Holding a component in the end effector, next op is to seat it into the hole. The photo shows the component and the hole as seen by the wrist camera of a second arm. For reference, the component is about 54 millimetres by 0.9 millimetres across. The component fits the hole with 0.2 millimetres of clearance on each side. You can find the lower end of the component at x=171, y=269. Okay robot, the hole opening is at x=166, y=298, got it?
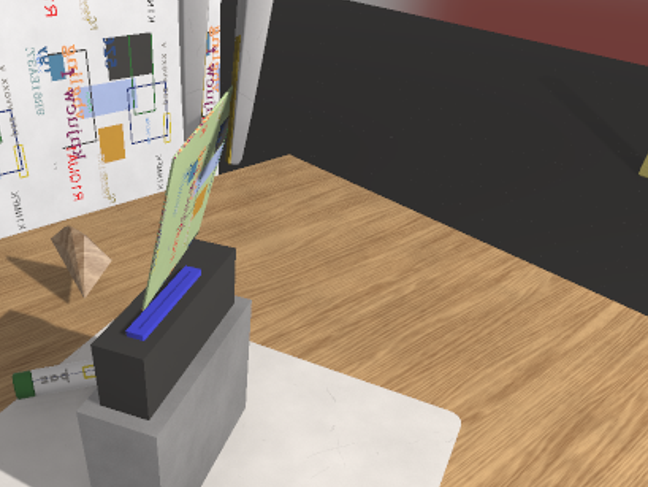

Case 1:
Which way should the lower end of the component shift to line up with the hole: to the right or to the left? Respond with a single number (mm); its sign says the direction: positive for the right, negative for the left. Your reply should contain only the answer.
-3

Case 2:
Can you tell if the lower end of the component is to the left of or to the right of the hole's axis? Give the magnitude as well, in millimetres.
3 mm right

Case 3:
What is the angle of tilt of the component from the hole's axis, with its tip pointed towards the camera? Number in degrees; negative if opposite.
-22

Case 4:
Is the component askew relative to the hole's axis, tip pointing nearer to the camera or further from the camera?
further

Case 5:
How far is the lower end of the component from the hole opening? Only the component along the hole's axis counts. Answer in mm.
16 mm

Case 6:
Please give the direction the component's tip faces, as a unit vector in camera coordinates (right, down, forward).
[-0.25, 0.46, 0.85]

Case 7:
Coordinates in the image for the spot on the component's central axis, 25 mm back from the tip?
x=180, y=233

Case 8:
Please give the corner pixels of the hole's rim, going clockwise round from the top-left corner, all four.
x=188, y=271, x=190, y=272, x=141, y=327, x=138, y=327

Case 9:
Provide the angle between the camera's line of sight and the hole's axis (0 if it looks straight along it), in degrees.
57

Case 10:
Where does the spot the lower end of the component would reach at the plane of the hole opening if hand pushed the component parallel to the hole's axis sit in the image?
x=172, y=300

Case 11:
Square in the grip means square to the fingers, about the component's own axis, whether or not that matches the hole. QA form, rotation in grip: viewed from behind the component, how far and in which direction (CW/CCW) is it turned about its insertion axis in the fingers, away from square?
29° CW

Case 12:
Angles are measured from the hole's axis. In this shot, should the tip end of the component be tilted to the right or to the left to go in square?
It should be tilted to the right.

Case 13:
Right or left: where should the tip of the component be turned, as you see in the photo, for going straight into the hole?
right
